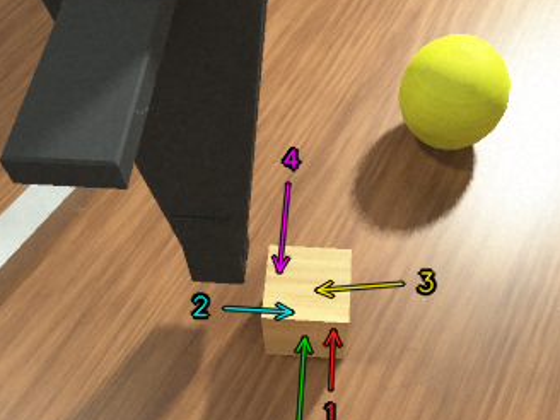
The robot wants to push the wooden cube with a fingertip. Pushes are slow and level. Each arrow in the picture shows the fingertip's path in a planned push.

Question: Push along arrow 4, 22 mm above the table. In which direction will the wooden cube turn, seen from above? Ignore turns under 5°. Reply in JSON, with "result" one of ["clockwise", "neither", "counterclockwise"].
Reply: {"result": "counterclockwise"}

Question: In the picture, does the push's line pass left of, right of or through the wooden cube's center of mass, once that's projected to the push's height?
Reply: Left of it

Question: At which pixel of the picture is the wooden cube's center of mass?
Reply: [307, 303]

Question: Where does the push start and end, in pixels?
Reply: From [288, 184] to [279, 271]
